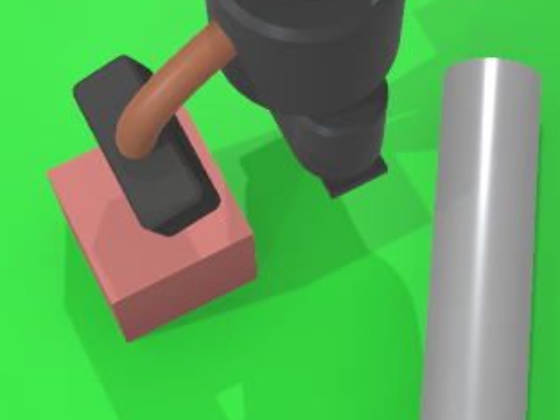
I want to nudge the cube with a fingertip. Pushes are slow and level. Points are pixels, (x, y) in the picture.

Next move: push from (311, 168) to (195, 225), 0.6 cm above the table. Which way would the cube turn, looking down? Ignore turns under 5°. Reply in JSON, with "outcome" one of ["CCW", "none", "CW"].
{"outcome": "none"}
